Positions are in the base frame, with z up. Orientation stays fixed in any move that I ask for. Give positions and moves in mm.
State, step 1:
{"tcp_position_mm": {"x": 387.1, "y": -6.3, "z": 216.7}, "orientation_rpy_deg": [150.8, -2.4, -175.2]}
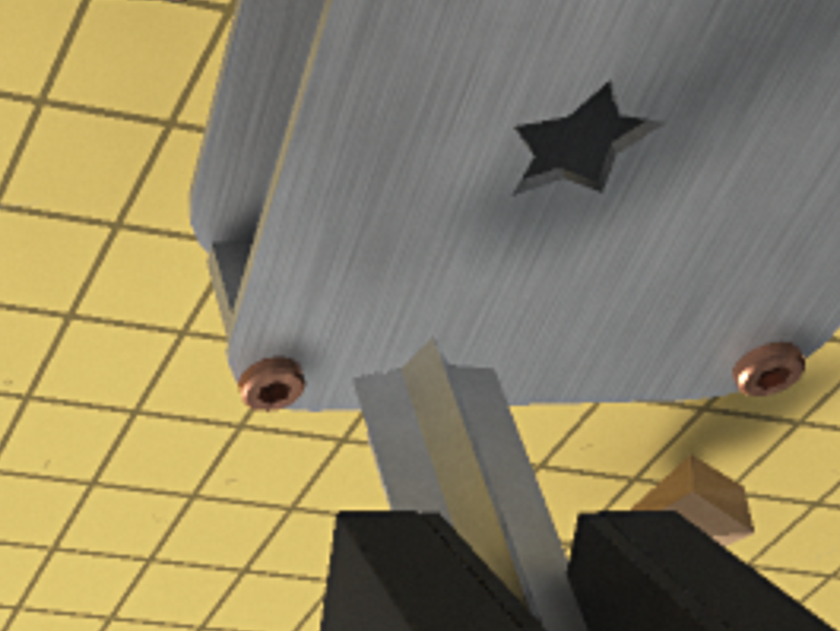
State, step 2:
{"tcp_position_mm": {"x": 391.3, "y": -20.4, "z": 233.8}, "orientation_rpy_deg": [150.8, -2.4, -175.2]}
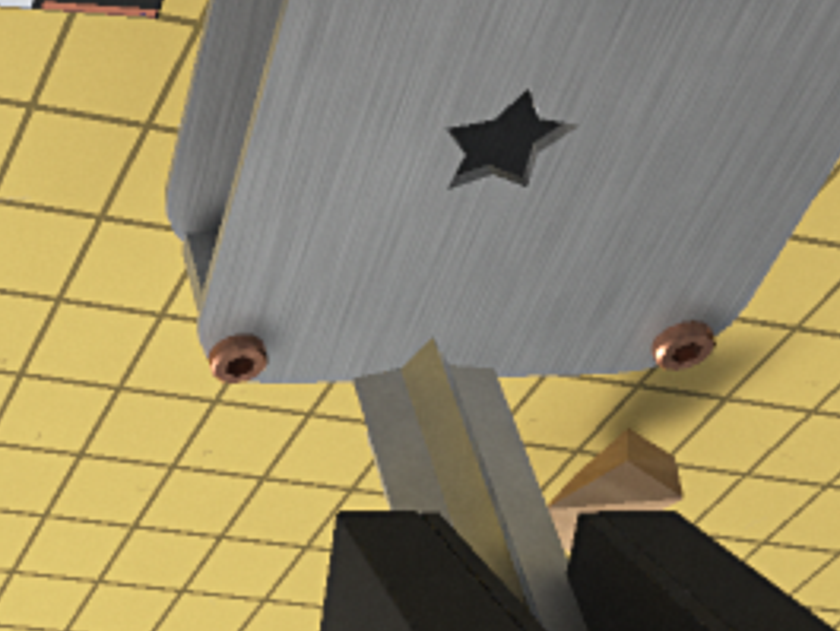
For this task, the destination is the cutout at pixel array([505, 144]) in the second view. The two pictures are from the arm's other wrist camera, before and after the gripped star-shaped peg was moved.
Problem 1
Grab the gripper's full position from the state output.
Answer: {"x": 391.3, "y": -20.4, "z": 233.8}
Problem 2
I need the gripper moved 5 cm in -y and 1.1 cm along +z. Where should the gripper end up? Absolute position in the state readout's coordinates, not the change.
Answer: {"x": 391.3, "y": -70.4, "z": 244.8}
